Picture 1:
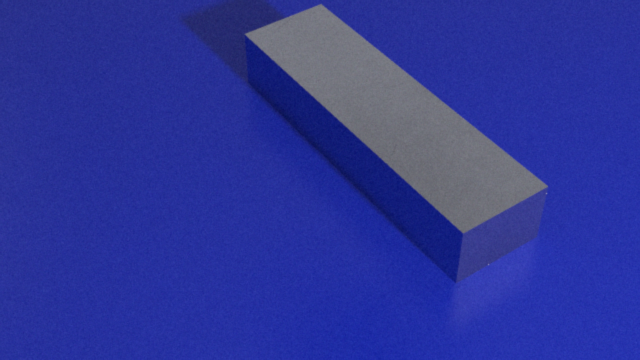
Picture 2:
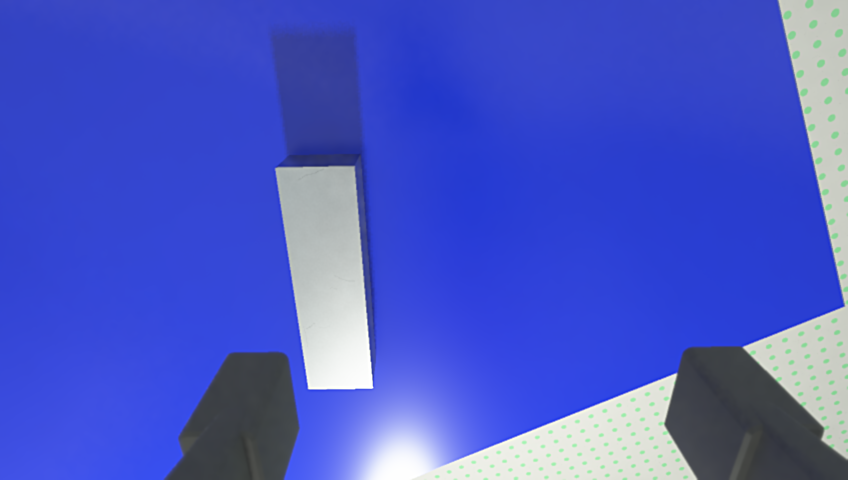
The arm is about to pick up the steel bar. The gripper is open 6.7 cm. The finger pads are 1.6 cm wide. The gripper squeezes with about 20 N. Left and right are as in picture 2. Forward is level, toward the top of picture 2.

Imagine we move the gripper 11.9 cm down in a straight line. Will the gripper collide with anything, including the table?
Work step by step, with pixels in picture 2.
Path of the gripper's tip: (483, 390) to (448, 187)
Height above the table: 17.3 cm to 5.4 cm
Nothing is in the way.
Answer: No.
